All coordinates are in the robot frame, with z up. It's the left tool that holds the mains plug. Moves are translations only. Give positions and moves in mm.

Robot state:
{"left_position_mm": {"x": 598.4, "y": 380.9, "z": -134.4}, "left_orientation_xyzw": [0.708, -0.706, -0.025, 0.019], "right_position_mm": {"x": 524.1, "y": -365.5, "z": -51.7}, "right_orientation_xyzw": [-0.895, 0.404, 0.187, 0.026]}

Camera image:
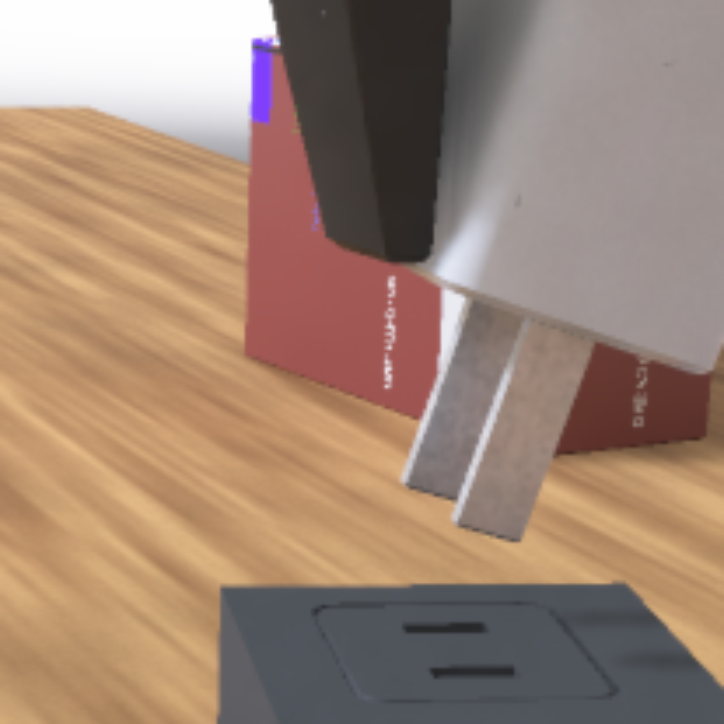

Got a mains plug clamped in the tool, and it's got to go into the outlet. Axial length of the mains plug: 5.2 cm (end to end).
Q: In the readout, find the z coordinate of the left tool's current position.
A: -134.4 mm

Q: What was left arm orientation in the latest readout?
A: [0.708, -0.706, -0.025, 0.019]

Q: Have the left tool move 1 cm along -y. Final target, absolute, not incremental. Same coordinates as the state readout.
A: {"x": 598.4, "y": 370.9, "z": -134.4}

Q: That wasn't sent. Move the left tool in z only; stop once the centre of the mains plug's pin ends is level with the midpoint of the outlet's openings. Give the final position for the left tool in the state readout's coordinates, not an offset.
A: {"x": 598.4, "y": 380.9, "z": -145.3}
